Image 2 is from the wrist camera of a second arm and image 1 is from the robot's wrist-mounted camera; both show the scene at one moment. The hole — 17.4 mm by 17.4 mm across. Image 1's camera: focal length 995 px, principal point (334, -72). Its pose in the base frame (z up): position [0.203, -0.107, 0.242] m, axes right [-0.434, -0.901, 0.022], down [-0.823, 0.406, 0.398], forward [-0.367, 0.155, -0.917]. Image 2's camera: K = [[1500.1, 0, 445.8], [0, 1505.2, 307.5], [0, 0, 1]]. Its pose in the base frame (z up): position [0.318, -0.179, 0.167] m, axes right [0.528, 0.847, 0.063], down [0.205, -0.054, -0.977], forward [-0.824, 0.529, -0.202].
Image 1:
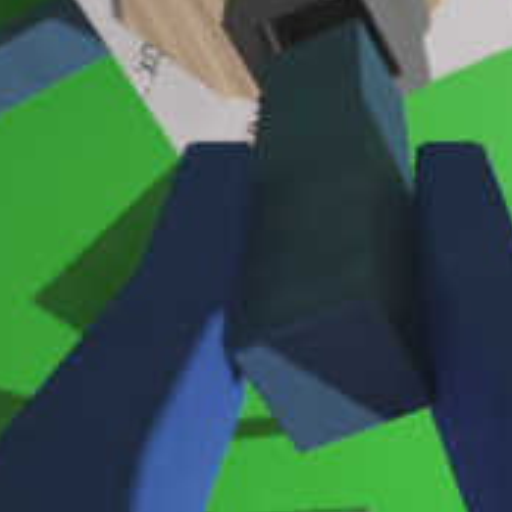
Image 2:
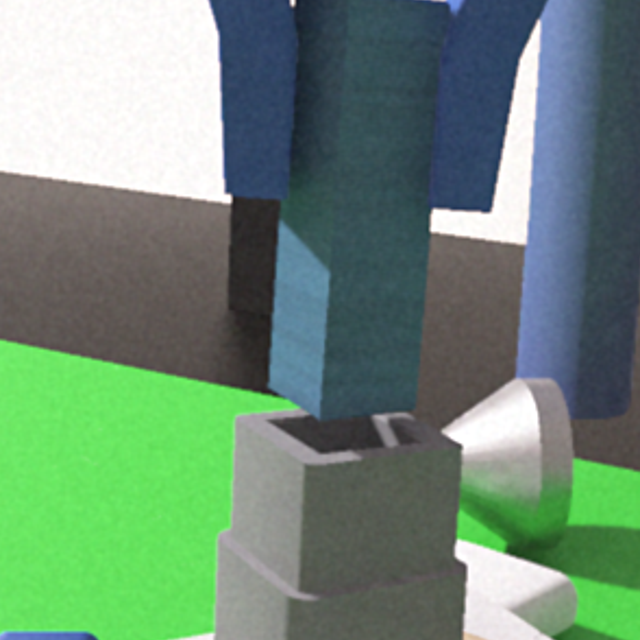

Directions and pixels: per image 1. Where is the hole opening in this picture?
(327, 51)

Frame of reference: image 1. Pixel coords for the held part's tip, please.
(334, 76)

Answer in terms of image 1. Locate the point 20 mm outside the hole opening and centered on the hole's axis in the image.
(330, 123)

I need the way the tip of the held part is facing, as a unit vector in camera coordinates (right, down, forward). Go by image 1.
[0.00, -0.38, 0.93]

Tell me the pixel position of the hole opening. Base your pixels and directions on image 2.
(347, 430)

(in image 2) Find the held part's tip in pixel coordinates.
(341, 401)

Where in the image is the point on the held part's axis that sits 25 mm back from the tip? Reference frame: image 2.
(353, 239)

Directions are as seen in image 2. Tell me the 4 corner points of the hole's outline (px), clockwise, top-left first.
(269, 420), (369, 410), (426, 440), (322, 453)

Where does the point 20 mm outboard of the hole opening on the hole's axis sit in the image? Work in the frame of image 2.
(354, 300)

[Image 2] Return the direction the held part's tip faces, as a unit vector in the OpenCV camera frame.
[-0.09, 0.97, 0.22]

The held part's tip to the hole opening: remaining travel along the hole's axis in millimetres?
4 mm

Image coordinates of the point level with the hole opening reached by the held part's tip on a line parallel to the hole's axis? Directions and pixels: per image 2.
(340, 425)

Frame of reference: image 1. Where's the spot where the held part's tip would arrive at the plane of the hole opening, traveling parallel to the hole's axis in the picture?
(334, 64)

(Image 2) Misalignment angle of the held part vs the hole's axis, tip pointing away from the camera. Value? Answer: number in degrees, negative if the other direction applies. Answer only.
1

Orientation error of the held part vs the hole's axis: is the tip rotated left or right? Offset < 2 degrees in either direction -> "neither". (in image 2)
neither

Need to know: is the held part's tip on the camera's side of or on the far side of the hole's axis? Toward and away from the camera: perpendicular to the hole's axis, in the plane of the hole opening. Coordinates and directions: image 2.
Far side

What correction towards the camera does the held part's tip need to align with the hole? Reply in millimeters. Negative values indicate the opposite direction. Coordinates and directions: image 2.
2

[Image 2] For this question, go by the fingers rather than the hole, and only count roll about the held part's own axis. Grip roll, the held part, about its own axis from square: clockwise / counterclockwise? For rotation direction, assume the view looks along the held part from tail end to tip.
Counterclockwise
